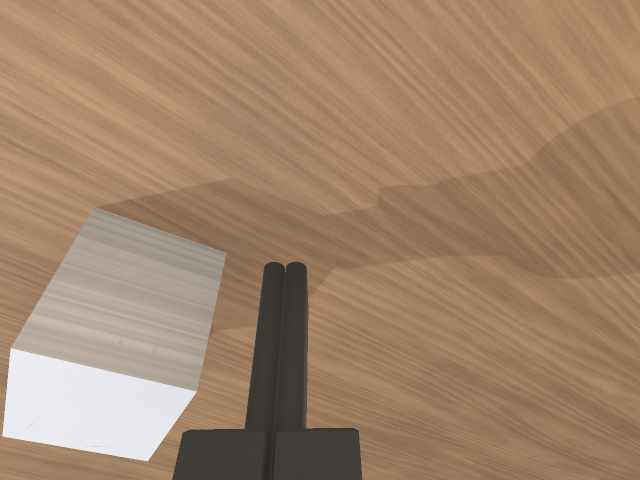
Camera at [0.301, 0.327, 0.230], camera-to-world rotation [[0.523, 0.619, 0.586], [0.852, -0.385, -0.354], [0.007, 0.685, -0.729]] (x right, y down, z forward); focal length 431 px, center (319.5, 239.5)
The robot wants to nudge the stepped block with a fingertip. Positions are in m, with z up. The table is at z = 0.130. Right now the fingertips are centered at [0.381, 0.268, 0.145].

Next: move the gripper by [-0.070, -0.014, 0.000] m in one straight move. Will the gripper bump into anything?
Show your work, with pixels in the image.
Path of the gripper's tip: [287, 285] to [49, 127]
Height above the table: 0.015 m to 0.015 m
Nothing is in the way.
Answer: No.
